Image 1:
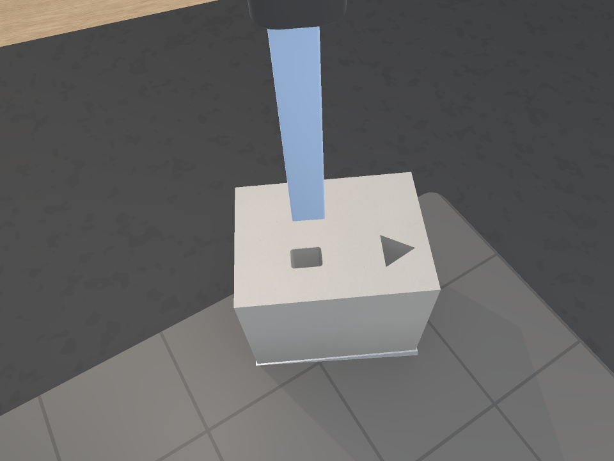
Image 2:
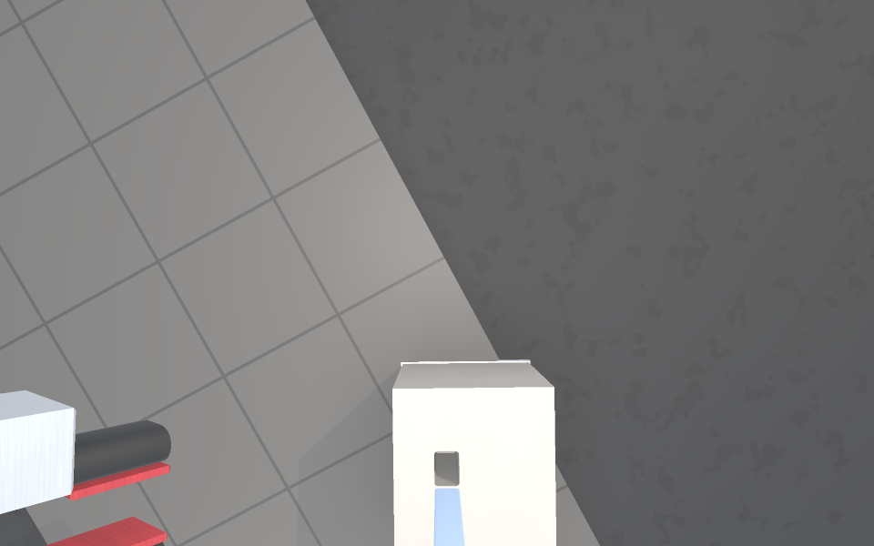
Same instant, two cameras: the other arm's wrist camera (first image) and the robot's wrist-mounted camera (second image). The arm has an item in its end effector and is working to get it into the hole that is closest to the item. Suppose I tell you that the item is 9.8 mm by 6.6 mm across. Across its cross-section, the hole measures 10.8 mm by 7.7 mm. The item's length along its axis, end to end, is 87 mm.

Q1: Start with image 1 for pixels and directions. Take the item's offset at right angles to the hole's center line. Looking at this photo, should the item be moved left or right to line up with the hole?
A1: It should be moved left.
